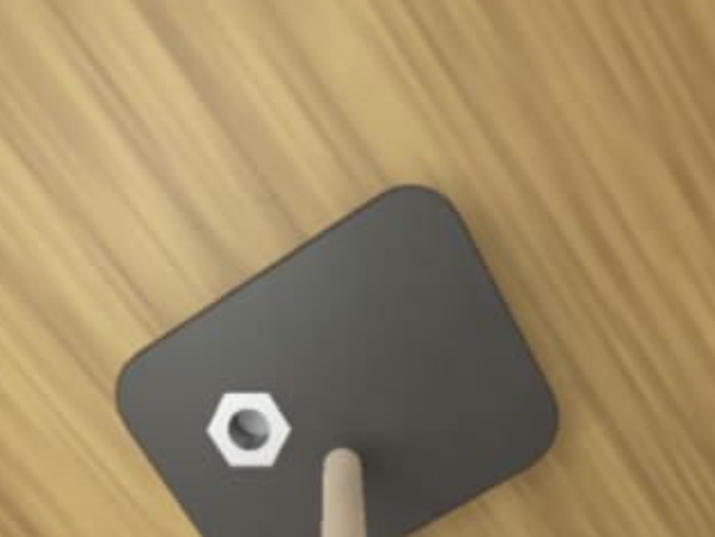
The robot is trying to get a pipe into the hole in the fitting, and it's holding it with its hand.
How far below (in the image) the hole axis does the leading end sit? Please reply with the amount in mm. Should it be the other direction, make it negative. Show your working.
Leading end at (342, 466), hole at (248, 429)
Gap along the axis ≈ 11.6 mm
Pushed straight in, it lands at (344, 453)
Its miss has a component of 23.4 px down in the image
Scale that way ≈ 4.49 px/mm
Offset = 23.4 / 4.49 = 5.2 mm
=> +5.2
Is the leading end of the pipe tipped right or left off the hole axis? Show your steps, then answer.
Leading end at (342, 466)
30 mm back along its center line: (343, 519)
If it were straight, that would be at (336, 506)
The difference has a component of 7.2 px right
At about 5.45 px/mm, that's 7.2 / 5.45 = 1.3 mm
Its back end leans asin(1.3 / 30) = 2° that way, so its leading end points left
=> Left
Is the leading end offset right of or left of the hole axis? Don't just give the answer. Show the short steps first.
Leading end at (342, 466), hole at (248, 429)
Gap along the axis ≈ 11.6 mm
Pushed straight in, it lands at (344, 453)
Its miss has a component of 94.6 px right
Scale that way ≈ 4.52 px/mm
Offset = 94.6 / 4.52 = 20.9 mm
=> Right
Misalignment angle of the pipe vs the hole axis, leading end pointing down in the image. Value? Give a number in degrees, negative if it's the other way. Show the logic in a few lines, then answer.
Leading end at (342, 466)
30 mm back along its center line: (343, 519)
If it were straight, that would be at (336, 506)
The difference has a component of 13.9 px down in the image
At about 5.25 px/mm, that's 13.9 / 5.25 = 2.6 mm
Its back end leans asin(2.6 / 30) = 5° that way, so its leading end points up in the image
=> -5
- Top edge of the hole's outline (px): (247, 408)
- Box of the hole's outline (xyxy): [227, 408, 270, 450]
